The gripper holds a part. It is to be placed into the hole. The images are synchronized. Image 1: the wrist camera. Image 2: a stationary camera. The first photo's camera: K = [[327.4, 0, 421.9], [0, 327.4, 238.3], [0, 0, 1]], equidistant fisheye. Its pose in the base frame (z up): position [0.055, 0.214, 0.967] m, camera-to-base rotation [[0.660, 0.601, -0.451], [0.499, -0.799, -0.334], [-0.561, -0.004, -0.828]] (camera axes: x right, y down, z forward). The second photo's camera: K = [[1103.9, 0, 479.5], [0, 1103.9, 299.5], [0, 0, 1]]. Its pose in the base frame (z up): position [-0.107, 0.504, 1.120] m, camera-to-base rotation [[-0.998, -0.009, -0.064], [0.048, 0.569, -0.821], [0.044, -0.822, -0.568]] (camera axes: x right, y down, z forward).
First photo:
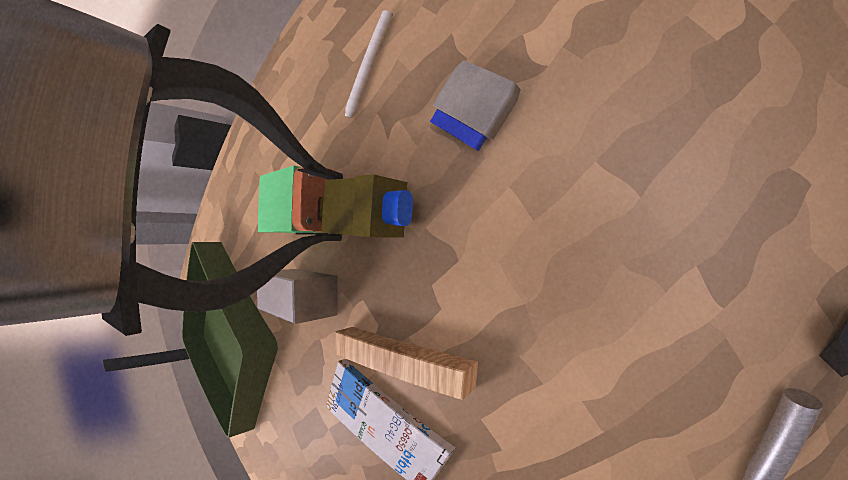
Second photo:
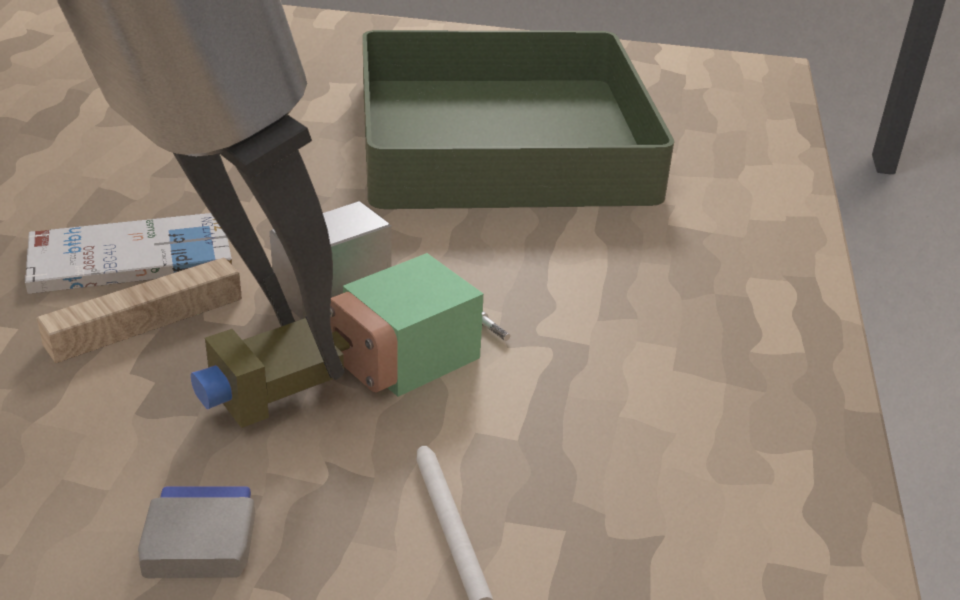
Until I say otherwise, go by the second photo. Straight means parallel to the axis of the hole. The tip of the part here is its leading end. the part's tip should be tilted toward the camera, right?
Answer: no
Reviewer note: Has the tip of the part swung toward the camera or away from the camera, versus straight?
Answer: The tip has swung 3° toward the camera.
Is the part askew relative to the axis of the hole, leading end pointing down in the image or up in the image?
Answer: down
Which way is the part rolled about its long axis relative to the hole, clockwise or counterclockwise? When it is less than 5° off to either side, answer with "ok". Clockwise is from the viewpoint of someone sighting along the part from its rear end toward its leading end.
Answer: ok
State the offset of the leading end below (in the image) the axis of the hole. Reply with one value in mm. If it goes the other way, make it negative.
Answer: 0.8
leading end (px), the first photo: [321, 206]
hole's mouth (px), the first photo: [320, 209]
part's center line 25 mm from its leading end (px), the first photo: [350, 207]
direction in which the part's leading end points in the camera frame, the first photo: [-0.82, -0.08, 0.56]
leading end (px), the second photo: [342, 339]
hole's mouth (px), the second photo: [342, 337]
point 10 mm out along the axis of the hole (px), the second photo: [322, 346]
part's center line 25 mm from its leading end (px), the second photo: [288, 359]
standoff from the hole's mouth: 1.0 mm
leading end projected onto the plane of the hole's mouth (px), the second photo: [344, 338]
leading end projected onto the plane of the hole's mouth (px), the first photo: [320, 206]
